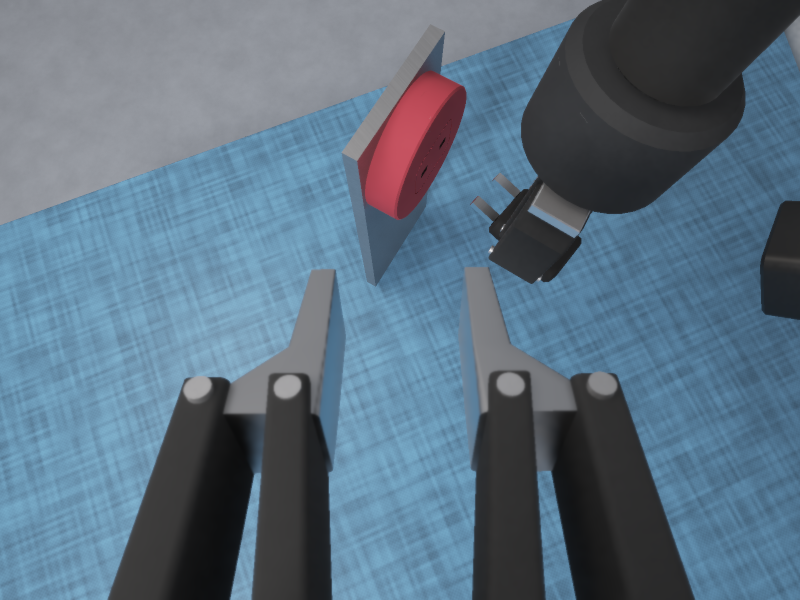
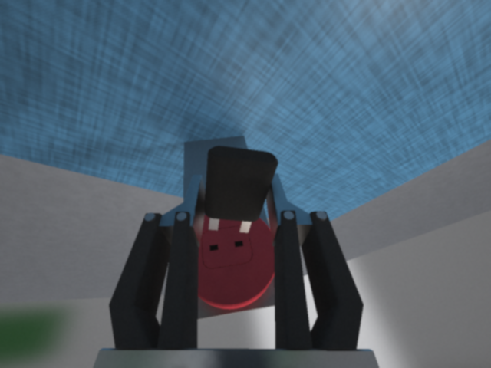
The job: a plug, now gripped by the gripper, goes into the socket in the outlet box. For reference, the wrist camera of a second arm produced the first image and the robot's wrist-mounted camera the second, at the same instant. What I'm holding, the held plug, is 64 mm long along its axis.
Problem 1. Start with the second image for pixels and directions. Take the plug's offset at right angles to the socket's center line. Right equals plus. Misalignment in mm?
3.1 mm
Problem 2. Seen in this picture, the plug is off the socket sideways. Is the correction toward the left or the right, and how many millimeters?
Toward the left, 3.1 mm
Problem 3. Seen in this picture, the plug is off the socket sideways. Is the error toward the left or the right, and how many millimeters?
Toward the right, 3.1 mm
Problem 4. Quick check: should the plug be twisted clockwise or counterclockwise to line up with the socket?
counterclockwise
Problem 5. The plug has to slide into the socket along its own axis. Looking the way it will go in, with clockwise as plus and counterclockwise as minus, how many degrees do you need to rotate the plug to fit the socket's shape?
-9°
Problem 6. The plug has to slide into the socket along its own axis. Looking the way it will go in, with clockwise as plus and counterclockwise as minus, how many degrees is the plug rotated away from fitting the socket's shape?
+9°
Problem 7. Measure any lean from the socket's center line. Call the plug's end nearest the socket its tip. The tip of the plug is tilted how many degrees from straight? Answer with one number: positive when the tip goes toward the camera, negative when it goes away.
+11°
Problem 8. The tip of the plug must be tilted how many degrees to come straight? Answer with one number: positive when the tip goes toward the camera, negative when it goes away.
-11°
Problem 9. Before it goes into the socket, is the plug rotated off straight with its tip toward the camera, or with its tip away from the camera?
It's rotated with its tip toward the camera.
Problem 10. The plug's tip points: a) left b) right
a
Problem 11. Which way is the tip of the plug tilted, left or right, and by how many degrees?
Left, 11 degrees
